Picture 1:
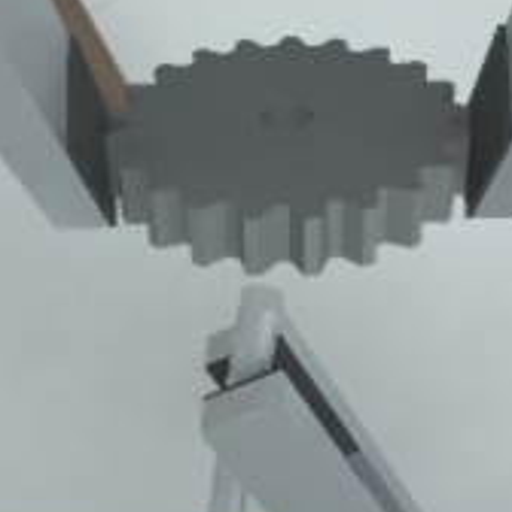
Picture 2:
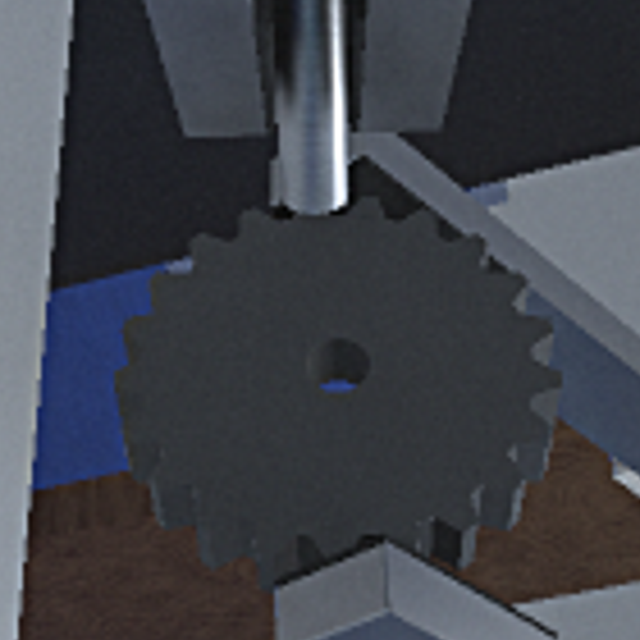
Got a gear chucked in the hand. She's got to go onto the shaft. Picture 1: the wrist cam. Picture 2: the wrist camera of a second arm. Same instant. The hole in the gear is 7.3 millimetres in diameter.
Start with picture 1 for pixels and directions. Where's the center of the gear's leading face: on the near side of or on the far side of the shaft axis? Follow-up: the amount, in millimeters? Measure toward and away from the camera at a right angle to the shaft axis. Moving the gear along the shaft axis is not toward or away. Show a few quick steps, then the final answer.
Picture 1: leading end at (288, 170), shaft at (261, 296)
Picture 2: leading end at (337, 364), shaft at (314, 192)
Let g be the gap along the axis, d the offset away from picture 1's camera, and s the offset to the right in picture 1
s ≈ 0.8 mm
In picture 1 it looks 18.4 mm out along the axis: 0.79 g + 0.62 d = 18.4
In picture 2 it looks 2.0 mm across the axis (right is positive): -1.0 d + 0.1 s = 2.0
Solving: g = 24.8 mm, d = -1.9 mm
Final answer: Near side, 1.9 mm

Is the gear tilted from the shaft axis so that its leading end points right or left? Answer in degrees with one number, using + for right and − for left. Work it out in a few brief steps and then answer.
Leading end at (288, 170)
10 mm back along its center line: (286, 108)
If it were straight, that would be at (298, 108)
The difference has a component of 11.8 px left
At about 7.32 px/mm, that's 11.8 / 7.32 = 1.6 mm
Its rear end leans asin(1.6 / 10) = 9° that way, so its leading end points right
Final answer: 9

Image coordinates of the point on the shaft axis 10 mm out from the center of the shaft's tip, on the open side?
(270, 246)

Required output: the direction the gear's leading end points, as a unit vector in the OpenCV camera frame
[0.03, 0.75, 0.66]

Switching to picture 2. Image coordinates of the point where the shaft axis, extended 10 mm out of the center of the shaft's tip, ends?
(316, 264)

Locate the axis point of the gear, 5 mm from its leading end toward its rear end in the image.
(337, 389)

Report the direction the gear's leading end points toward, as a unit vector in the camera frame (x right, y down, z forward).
[-0.01, -0.59, -0.81]

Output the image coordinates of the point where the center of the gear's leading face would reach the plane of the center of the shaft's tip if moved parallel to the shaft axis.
(334, 195)

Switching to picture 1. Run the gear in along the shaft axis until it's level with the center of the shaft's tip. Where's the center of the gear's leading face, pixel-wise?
(265, 305)

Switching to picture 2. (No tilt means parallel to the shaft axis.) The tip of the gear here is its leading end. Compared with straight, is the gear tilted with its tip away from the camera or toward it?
It's tilted with its tip toward the camera.
